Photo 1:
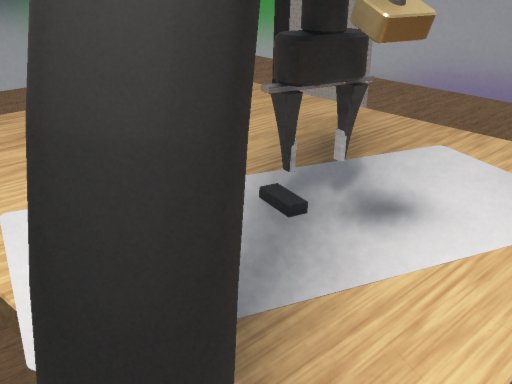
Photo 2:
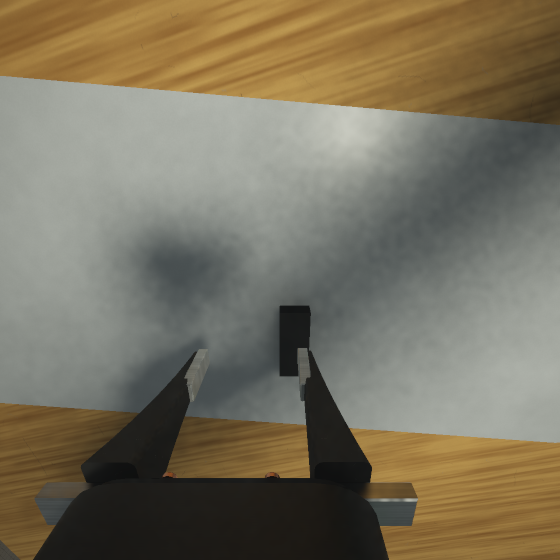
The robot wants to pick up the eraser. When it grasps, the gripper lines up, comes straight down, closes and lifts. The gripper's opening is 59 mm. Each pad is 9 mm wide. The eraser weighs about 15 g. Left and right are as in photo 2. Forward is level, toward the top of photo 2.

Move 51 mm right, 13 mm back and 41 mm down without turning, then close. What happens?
A finger hits the eraser on the way in.

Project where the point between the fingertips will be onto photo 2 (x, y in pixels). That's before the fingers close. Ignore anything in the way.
(320, 338)

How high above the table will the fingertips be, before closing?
5 mm
